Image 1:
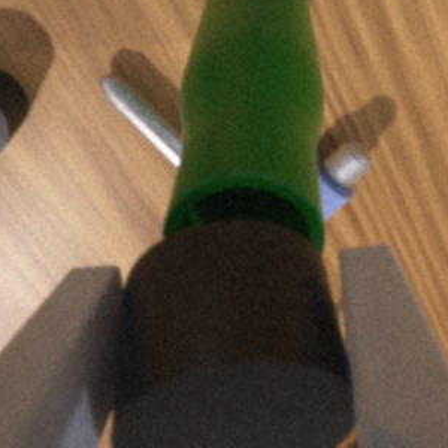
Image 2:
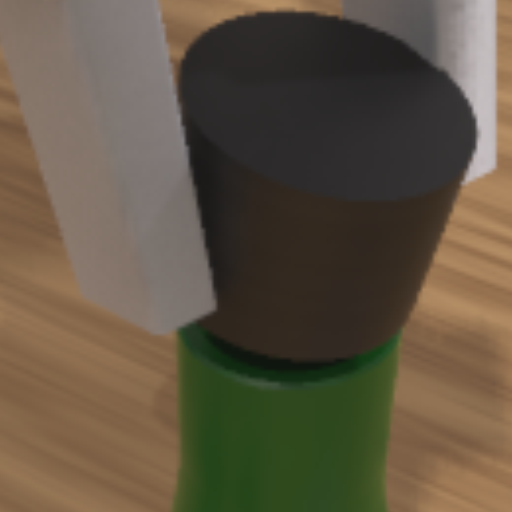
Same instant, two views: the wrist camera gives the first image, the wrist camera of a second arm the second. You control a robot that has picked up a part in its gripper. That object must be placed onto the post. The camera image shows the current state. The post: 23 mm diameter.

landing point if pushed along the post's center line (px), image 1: (230, 250)
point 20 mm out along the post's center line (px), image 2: (297, 130)
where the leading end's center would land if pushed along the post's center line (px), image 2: (281, 324)
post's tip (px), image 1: (244, 241)
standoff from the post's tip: 0.72 cm
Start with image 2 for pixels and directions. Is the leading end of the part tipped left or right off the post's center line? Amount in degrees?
left, 11 degrees
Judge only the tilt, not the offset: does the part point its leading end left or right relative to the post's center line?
left
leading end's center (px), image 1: (227, 287)
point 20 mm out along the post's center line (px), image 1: (236, 365)
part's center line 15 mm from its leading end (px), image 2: (321, 130)
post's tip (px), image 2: (289, 309)
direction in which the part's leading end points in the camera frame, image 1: [-0.14, -0.57, 0.81]
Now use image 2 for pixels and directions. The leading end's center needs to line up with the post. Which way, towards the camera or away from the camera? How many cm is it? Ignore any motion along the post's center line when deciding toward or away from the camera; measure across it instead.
away, 0.23 cm
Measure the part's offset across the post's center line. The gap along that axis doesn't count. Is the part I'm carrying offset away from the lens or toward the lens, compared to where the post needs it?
It's offset toward the lens.
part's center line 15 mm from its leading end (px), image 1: (236, 402)
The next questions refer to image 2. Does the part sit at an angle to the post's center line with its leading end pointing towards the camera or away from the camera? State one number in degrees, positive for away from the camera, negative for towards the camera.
3
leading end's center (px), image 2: (283, 264)
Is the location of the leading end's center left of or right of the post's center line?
left
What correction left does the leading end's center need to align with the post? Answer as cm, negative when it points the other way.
-0.07
